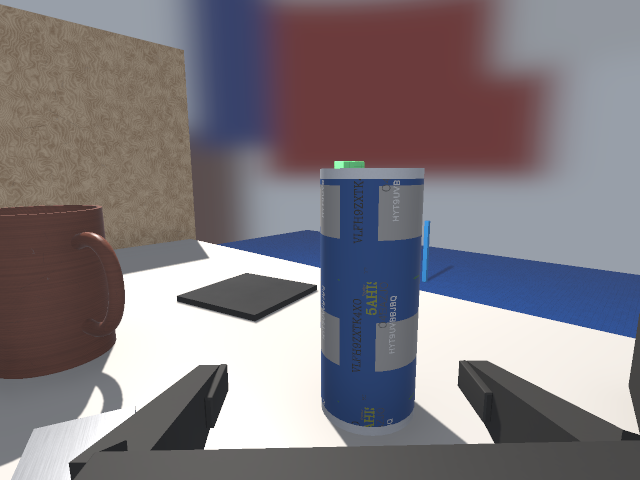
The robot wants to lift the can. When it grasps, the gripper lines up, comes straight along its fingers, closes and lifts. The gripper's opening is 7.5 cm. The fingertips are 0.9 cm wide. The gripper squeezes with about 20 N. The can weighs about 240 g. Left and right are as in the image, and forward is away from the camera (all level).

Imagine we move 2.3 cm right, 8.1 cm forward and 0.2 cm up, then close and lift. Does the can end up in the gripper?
Yes

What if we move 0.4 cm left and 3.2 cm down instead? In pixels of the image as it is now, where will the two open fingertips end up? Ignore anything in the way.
(222, 463) and (442, 458)

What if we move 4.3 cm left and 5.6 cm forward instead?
(164, 313) and (323, 311)

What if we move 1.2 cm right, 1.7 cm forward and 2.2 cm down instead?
(272, 406) and (468, 403)

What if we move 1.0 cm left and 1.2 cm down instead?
(200, 411) and (426, 406)
